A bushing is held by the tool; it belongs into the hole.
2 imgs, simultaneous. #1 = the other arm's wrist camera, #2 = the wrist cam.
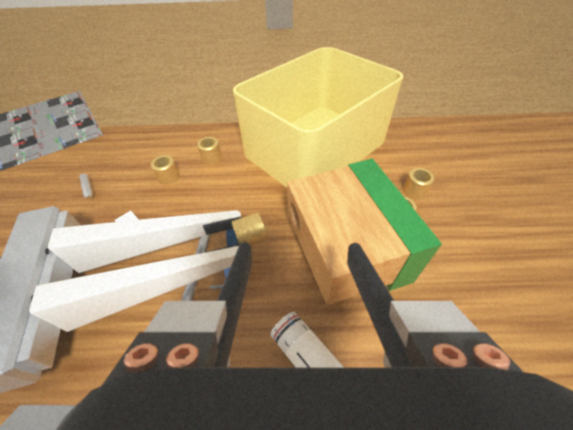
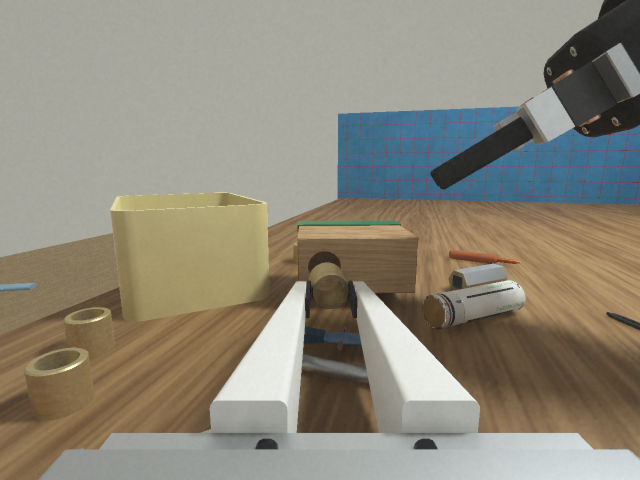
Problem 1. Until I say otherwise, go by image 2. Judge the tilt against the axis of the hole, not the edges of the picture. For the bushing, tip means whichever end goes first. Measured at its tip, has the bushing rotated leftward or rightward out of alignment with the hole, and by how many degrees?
Leftward, 3.7°

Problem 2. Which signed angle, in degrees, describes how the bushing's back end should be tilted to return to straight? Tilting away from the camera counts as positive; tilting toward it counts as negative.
-3.5°

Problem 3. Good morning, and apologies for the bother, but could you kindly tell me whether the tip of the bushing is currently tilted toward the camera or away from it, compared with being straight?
Toward

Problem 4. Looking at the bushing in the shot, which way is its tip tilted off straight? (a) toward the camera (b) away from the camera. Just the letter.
a
